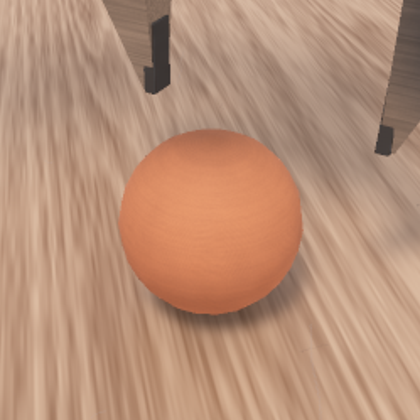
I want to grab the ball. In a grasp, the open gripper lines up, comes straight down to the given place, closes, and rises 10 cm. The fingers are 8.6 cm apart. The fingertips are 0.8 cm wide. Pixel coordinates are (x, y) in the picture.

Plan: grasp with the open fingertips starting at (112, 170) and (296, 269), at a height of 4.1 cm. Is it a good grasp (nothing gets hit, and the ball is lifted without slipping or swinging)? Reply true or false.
true
